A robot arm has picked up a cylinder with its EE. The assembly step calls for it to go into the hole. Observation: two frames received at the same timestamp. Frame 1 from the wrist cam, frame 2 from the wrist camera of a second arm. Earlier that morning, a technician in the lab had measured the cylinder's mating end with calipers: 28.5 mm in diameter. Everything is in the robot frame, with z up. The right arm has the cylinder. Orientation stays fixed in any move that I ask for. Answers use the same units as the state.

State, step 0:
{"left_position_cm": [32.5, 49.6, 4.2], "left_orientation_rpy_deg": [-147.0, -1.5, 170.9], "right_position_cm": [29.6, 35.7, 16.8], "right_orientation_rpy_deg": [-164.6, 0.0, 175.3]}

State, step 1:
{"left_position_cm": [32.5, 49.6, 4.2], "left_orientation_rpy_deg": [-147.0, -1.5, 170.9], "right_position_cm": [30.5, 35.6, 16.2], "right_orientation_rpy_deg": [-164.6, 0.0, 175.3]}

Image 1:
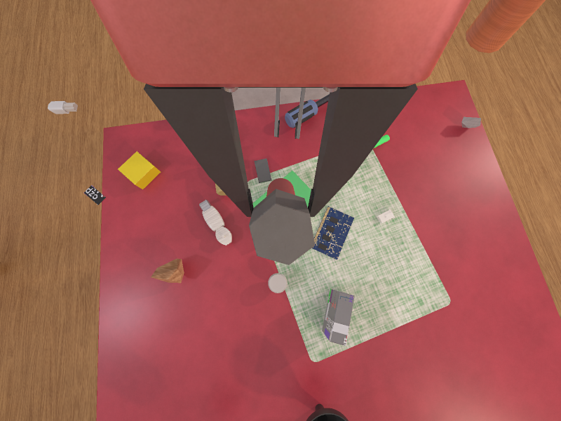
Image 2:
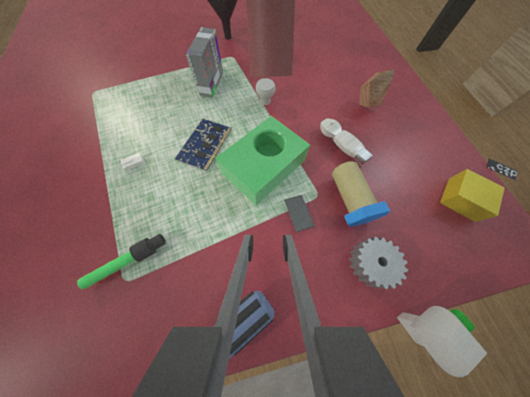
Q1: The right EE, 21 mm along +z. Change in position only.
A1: [0.0, 0.0, 2.1]
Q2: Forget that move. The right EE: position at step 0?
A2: [29.6, 35.7, 16.8]
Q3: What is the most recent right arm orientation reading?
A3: [-164.6, 0.0, 175.3]
